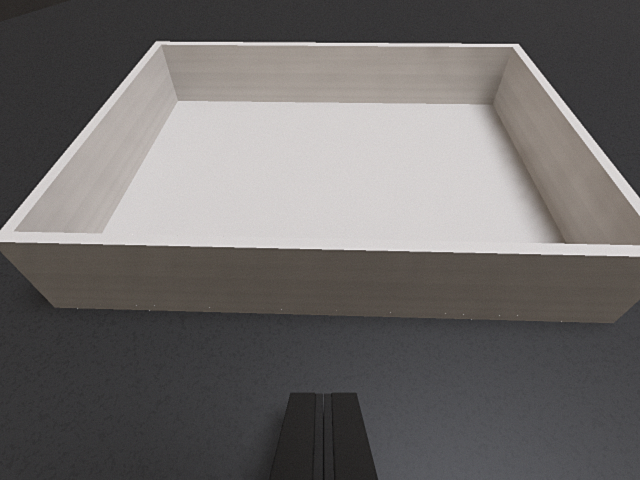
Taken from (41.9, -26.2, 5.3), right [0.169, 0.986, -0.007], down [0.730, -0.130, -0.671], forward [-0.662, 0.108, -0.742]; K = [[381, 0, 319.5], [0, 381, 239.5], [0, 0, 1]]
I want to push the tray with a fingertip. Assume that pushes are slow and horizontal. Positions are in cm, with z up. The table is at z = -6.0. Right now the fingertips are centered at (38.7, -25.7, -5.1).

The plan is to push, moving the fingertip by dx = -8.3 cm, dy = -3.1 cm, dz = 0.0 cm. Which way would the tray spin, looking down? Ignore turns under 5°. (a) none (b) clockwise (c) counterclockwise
b
